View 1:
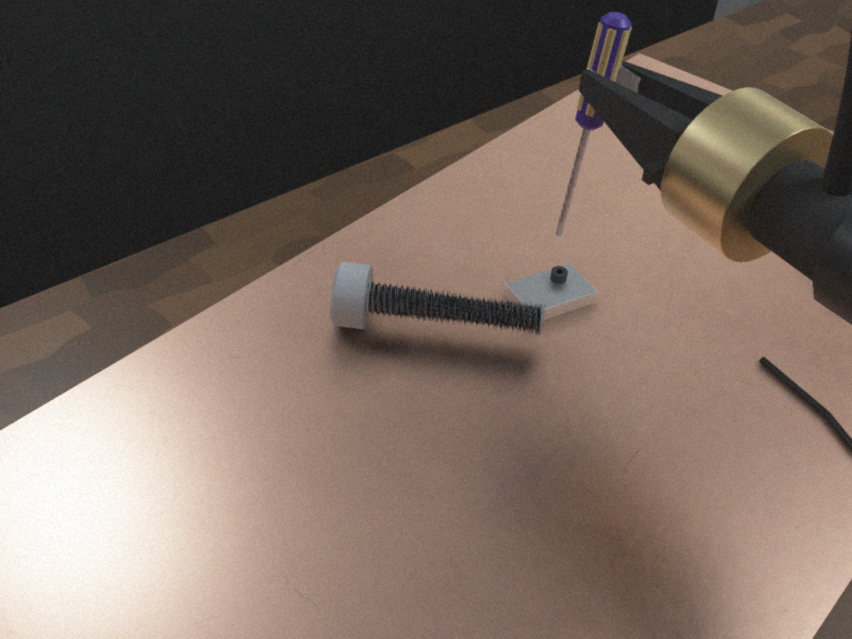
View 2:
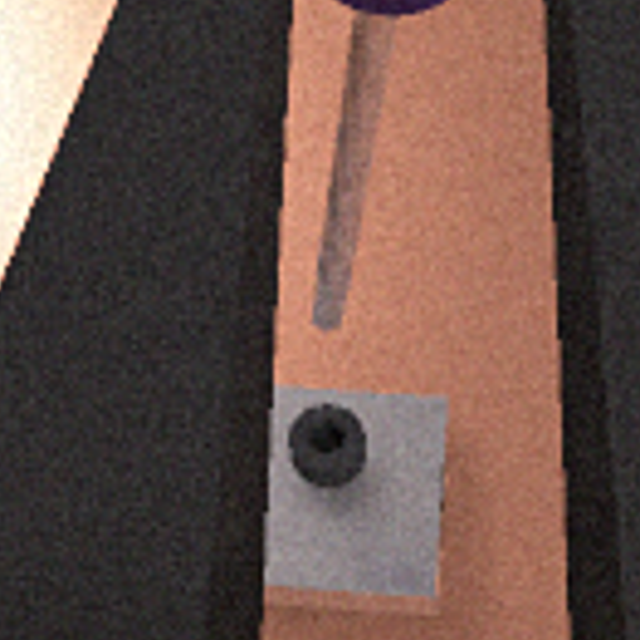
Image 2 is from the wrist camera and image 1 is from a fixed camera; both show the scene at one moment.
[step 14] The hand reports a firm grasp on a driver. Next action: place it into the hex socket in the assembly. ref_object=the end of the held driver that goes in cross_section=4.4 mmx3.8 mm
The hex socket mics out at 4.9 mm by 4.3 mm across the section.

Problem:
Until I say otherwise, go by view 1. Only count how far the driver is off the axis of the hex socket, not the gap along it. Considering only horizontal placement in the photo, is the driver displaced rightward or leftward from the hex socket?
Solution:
It's displaced leftward.

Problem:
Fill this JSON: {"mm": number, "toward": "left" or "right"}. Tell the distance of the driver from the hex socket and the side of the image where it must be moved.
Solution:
{"mm": 5, "toward": "right"}

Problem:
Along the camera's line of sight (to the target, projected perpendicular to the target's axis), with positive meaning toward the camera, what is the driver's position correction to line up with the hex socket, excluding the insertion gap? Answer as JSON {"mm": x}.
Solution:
{"mm": 6}

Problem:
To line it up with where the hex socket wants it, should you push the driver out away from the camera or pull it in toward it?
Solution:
Pull in

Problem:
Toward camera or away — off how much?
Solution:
6 mm away from the camera.

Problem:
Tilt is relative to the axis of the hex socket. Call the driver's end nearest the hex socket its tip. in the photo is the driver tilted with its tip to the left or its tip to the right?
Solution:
left

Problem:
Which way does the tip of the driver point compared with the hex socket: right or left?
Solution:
Left

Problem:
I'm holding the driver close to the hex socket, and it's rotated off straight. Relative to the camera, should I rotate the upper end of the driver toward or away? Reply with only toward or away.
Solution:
toward
